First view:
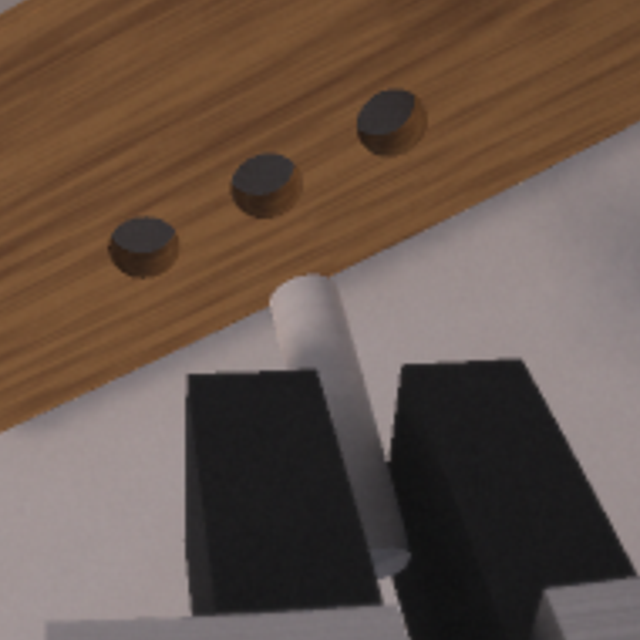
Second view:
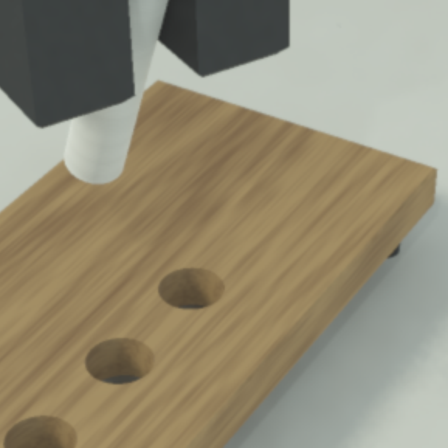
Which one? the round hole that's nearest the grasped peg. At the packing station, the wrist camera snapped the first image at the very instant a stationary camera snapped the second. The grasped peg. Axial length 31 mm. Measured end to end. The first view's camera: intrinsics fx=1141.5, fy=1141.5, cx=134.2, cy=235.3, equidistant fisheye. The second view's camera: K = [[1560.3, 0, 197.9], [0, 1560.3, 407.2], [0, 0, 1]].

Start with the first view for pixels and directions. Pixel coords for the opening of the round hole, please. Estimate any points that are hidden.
(266, 186)
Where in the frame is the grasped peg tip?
(304, 297)
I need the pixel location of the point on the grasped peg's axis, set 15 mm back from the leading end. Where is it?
(335, 418)
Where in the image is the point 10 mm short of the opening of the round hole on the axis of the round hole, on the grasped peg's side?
(277, 223)
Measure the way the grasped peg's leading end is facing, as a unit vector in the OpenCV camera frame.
[-0.11, -0.75, 0.66]
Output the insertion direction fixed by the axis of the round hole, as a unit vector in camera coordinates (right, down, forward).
[-0.03, -0.49, 0.87]
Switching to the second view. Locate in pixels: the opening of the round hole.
(119, 360)
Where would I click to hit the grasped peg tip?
(94, 160)
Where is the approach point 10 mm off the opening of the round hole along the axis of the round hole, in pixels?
(115, 303)
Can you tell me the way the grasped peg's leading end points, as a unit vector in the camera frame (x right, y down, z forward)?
[-0.21, 0.52, 0.83]
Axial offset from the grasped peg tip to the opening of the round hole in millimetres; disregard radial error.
30.9 mm
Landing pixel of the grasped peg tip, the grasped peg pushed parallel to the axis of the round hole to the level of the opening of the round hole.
(109, 350)
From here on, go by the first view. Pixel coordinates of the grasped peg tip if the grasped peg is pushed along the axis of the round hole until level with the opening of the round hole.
(265, 168)
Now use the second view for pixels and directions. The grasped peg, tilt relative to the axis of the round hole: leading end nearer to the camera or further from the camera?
Further
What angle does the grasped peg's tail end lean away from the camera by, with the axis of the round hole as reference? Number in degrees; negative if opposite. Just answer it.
-16
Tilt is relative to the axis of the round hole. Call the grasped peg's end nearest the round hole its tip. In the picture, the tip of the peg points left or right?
left
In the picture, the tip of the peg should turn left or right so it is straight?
right
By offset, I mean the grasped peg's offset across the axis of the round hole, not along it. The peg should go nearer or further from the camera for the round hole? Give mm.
Nearer, 2.3 mm.
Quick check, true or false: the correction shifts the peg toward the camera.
True
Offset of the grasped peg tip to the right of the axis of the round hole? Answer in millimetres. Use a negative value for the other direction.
-1.3
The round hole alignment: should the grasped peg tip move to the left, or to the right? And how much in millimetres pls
1.3 mm right
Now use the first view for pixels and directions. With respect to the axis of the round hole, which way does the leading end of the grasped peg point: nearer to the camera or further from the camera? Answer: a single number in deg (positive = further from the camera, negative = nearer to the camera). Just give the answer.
-20
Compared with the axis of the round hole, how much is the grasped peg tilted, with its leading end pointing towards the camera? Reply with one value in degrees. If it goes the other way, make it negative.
20
